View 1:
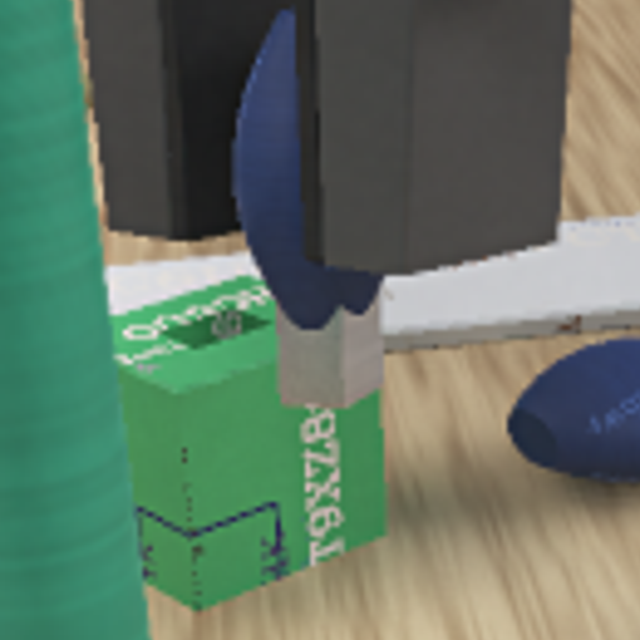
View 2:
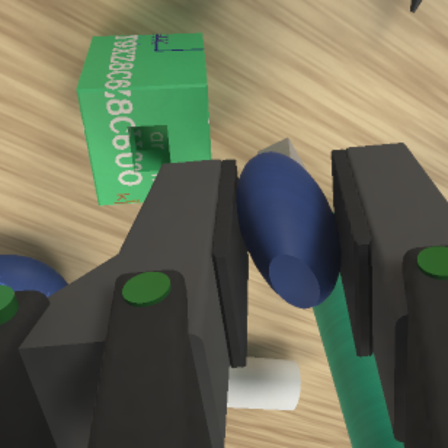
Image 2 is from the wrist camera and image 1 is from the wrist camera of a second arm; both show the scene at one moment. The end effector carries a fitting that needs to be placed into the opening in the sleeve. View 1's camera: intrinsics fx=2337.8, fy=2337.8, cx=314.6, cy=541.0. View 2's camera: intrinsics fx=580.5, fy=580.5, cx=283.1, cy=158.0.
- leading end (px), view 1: [332, 395]
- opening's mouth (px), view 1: [214, 327]
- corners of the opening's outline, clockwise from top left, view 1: [155, 331], [233, 307], [273, 323], [195, 349]
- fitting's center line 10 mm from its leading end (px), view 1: [328, 279]
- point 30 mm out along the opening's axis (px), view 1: [189, 6]
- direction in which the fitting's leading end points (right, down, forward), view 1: [0.04, 0.95, 0.29]
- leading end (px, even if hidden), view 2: [284, 162]
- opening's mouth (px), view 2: [150, 149]
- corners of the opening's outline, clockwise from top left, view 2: [127, 126], [167, 124], [171, 169], [134, 172]
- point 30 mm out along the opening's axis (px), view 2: [141, 278]
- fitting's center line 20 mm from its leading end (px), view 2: [289, 227]
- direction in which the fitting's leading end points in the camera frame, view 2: [-0.04, -0.46, 0.89]
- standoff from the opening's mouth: 1 mm
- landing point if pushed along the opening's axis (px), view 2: [283, 159]
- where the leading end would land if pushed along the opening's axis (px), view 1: [333, 405]
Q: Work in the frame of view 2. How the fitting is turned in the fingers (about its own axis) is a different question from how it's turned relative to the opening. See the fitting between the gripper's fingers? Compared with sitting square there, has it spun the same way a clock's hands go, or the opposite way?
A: It has spun the opposite way to a clock's hands, by 23°.
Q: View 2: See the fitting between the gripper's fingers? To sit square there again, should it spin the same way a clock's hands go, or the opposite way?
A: It should spin the same way as a clock's hands, by 23°.
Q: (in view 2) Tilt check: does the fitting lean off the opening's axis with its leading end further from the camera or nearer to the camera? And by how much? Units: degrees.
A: 7° further
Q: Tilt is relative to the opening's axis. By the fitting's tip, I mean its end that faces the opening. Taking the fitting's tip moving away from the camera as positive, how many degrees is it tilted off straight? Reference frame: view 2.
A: 7°
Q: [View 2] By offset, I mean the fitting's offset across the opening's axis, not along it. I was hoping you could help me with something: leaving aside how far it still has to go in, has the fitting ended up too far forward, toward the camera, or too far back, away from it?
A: back
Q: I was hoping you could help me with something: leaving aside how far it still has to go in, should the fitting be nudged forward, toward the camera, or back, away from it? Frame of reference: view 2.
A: forward
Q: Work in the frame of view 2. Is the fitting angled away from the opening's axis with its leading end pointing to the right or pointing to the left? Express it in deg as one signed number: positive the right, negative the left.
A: 6
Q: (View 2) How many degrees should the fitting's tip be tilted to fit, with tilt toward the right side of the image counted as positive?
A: -6°
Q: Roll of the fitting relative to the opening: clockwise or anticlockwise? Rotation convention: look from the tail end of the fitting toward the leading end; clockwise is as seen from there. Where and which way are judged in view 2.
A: anticlockwise
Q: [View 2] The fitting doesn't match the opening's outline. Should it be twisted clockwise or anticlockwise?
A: clockwise
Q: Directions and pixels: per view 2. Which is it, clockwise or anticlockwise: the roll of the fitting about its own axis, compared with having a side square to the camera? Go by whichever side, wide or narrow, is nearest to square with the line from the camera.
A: anticlockwise
